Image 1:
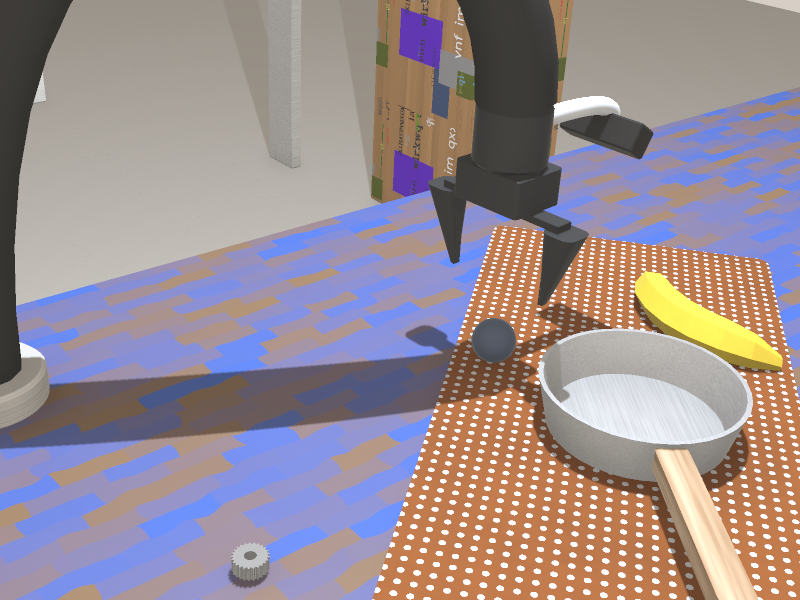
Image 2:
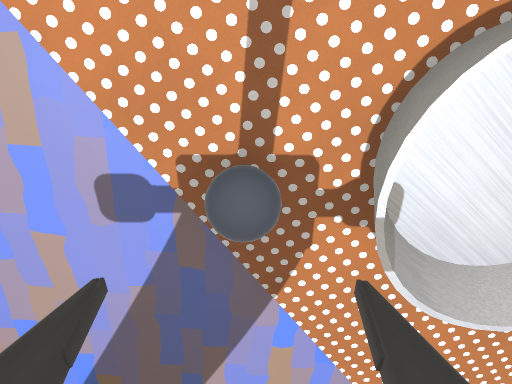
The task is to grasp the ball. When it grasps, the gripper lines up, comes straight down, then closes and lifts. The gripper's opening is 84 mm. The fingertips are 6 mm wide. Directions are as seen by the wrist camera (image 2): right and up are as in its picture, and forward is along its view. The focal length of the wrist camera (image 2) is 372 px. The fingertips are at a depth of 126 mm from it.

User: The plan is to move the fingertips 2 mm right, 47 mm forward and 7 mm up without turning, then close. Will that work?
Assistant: No.
